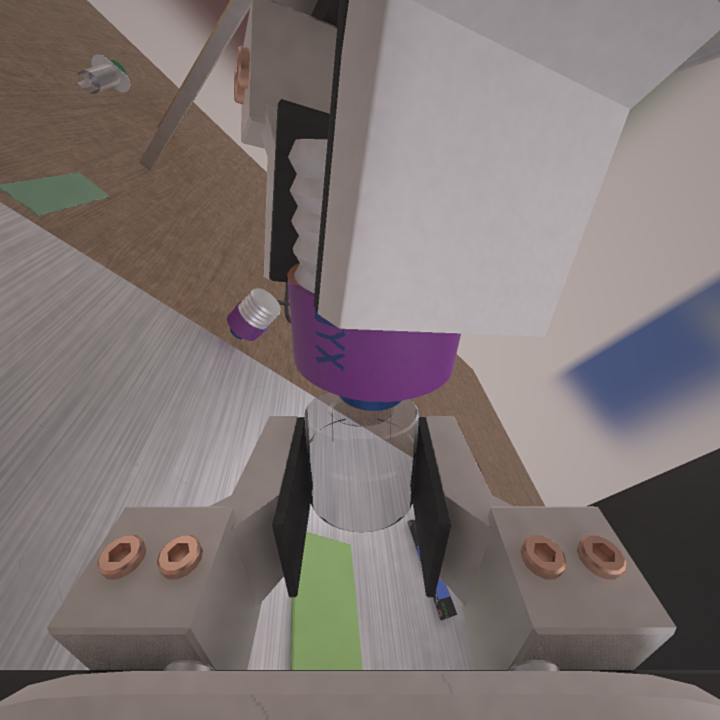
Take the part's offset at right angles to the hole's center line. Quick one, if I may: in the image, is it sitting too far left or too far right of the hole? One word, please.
right
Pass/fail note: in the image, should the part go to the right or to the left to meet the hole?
To the left
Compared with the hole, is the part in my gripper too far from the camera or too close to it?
It's too close to the camera.
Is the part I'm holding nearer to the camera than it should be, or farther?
It's nearer than it should be.
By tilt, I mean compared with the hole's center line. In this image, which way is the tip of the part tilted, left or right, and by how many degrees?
Left, 3 degrees
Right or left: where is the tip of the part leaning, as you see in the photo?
left
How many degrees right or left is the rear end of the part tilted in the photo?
3° right.
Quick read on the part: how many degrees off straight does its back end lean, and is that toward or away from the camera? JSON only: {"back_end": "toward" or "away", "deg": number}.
{"back_end": "toward", "deg": 11}
